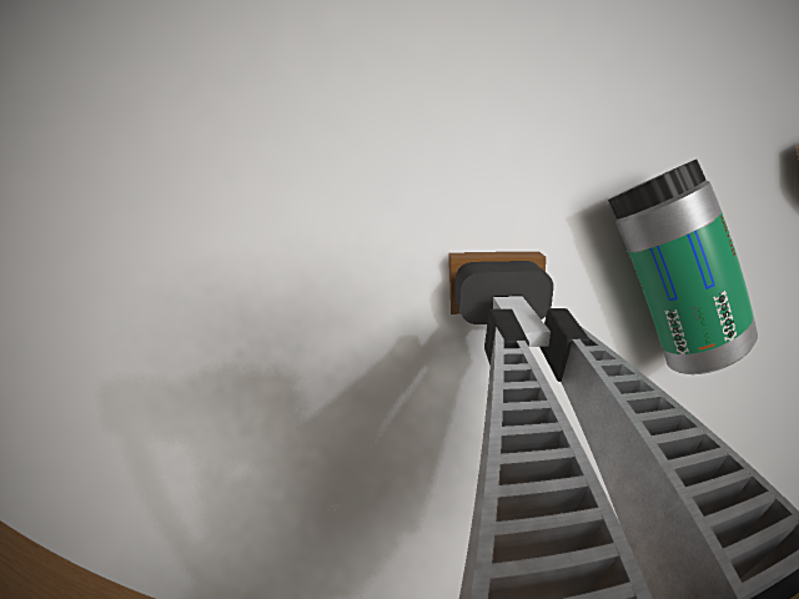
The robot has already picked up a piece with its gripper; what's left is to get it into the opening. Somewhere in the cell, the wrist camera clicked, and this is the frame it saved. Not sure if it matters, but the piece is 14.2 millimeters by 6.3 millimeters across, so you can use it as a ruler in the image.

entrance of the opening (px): (507, 302)
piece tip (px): (507, 302)
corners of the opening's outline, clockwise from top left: (493, 296), (522, 295), (521, 308), (492, 309)
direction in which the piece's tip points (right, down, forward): [-0.01, -0.38, 0.93]
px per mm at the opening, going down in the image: 1.9
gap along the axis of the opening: 8 mm
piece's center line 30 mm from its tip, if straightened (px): (526, 330)
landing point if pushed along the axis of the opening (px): (503, 296)

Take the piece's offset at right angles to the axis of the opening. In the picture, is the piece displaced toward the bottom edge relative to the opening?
No

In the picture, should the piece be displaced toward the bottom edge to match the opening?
Yes

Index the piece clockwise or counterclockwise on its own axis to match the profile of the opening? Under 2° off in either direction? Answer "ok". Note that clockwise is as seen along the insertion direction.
ok

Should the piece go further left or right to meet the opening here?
right
